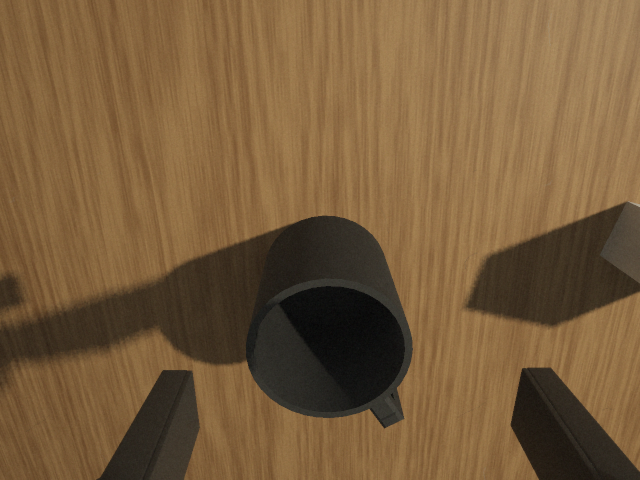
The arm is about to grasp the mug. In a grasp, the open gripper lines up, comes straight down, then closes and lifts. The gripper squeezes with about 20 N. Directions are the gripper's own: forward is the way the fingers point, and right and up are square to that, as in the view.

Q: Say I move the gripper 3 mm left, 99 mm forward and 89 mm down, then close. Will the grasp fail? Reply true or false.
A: false

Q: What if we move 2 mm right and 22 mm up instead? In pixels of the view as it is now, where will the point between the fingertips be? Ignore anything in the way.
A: (368, 323)

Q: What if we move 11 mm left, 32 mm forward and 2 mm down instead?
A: (311, 333)

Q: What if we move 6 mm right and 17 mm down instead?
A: (376, 447)

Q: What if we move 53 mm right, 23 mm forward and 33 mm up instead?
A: (547, 240)

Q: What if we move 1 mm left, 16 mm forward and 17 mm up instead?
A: (350, 307)

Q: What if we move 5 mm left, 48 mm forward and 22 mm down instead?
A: (329, 353)

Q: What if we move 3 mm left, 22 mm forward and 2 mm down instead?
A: (339, 352)

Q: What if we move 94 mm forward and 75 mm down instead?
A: (336, 385)
